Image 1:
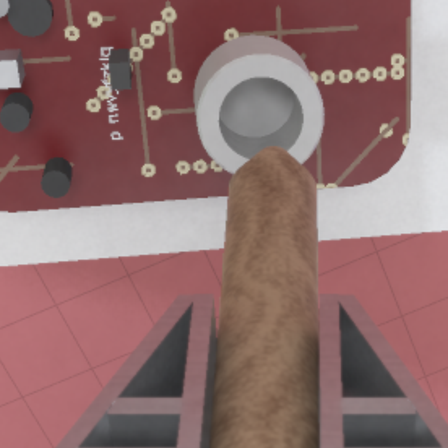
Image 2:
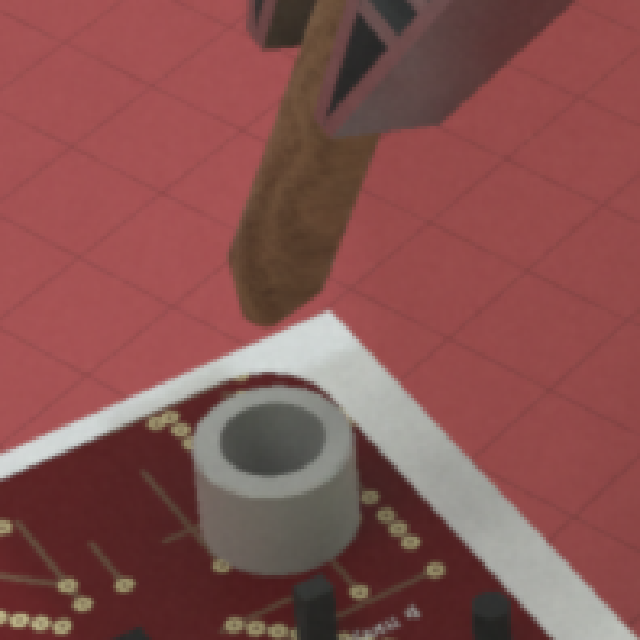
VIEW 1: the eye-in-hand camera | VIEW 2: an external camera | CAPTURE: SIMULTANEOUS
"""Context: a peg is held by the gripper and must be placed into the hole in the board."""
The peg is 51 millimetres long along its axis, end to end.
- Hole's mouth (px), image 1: (261, 119)
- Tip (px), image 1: (273, 160)
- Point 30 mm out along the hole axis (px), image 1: (284, 194)
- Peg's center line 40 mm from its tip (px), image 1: (265, 410)
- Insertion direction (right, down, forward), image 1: [-0.12, -0.48, 0.87]
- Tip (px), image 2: (260, 314)
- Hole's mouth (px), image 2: (272, 439)
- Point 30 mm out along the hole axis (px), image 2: (252, 222)
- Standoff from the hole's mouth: 18 mm
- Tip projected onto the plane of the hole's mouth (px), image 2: (272, 439)
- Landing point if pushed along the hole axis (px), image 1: (261, 119)
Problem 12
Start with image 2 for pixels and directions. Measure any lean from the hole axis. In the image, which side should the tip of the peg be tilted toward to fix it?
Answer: Right
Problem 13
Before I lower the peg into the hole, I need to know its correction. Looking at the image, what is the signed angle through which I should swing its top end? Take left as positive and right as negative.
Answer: 20°
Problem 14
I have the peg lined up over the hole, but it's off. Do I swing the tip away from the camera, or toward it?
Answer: Away from the camera.
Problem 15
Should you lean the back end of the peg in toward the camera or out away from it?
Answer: toward
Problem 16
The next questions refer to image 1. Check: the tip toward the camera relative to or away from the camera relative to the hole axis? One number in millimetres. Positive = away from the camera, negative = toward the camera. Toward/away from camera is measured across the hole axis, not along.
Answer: 0
